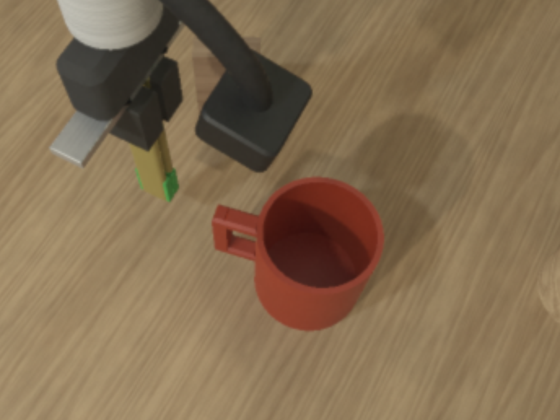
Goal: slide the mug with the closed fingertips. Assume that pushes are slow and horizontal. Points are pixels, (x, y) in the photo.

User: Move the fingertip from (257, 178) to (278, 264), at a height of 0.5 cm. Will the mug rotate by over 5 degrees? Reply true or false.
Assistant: true
